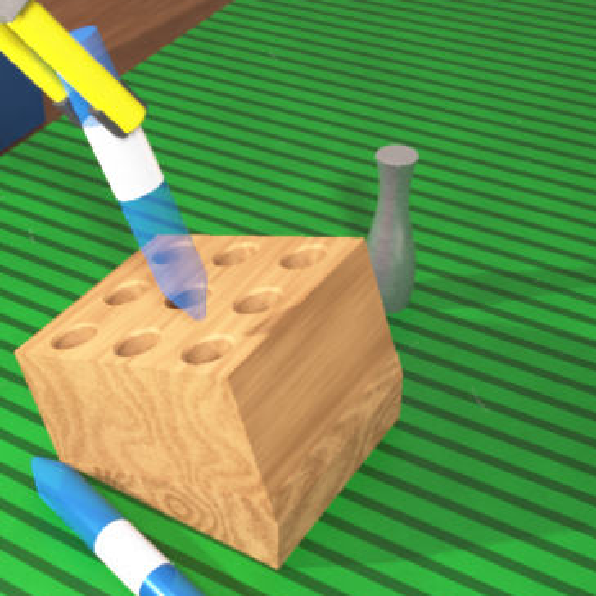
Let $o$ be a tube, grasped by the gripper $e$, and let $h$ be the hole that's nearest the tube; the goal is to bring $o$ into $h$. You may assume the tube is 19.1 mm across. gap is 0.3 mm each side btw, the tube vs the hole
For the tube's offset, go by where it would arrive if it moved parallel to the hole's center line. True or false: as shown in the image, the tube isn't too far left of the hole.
True

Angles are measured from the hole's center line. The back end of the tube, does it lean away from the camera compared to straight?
No

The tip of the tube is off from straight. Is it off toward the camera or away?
away

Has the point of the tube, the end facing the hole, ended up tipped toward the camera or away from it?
Away from it

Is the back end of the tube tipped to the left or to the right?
left
